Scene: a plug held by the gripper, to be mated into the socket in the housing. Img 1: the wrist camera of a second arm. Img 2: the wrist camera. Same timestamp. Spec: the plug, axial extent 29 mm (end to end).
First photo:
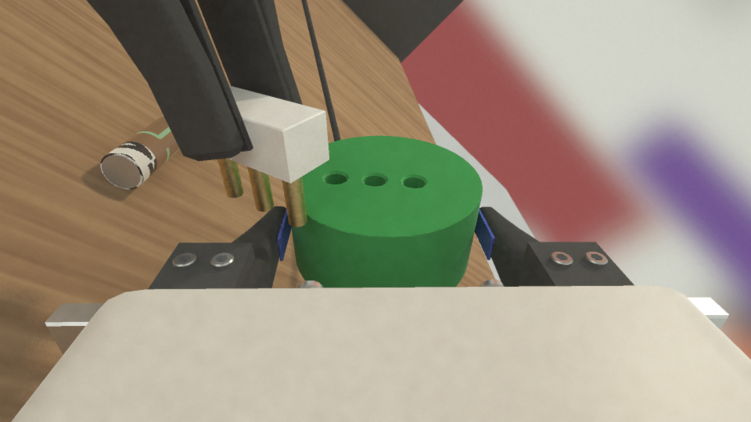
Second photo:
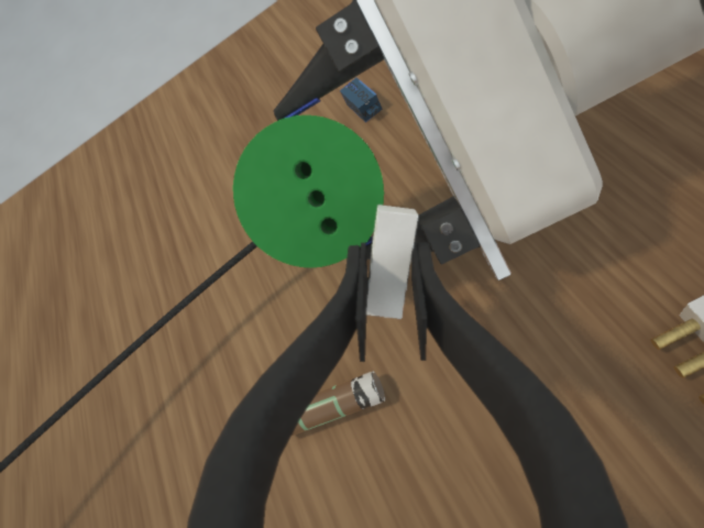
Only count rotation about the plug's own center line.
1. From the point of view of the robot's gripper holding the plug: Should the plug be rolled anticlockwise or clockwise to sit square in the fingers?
anticlockwise
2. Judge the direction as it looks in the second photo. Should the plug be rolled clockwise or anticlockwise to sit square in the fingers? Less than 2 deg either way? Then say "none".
anticlockwise
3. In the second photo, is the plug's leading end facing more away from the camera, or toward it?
away
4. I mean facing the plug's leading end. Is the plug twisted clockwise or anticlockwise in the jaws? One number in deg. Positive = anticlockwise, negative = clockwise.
10
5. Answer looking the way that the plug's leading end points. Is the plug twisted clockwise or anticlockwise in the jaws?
clockwise
